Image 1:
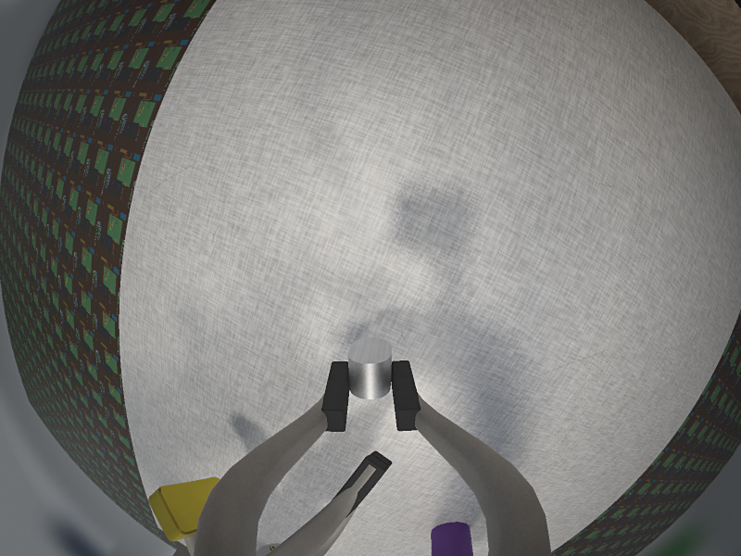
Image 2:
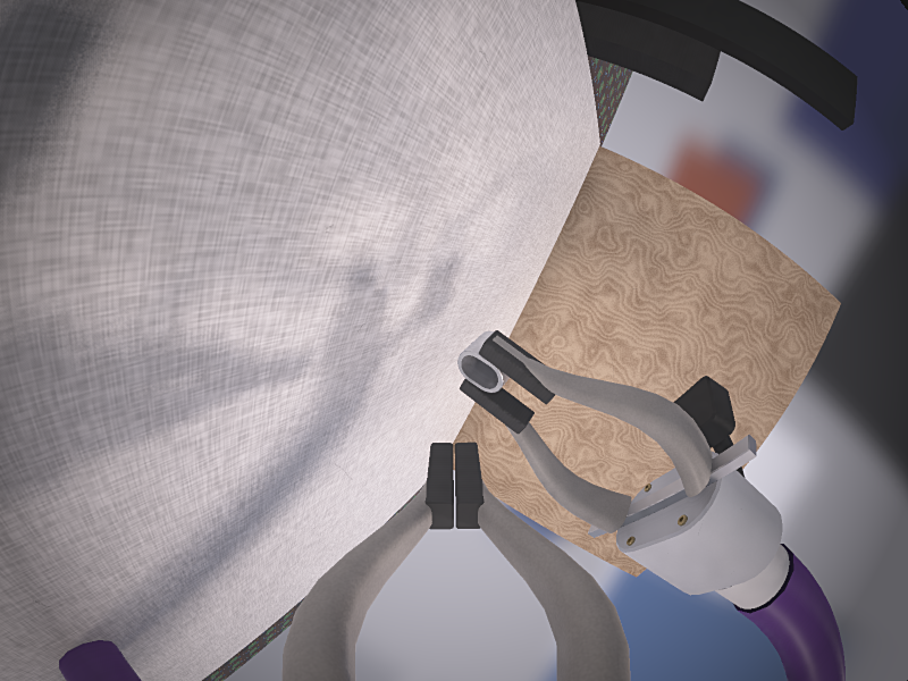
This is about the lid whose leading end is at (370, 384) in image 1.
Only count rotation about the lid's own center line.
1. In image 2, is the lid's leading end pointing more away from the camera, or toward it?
Toward
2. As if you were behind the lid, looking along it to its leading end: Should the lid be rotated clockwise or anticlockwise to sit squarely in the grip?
Anticlockwise
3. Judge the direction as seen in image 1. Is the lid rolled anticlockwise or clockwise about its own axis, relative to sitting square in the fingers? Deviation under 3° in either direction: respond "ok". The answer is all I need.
Clockwise
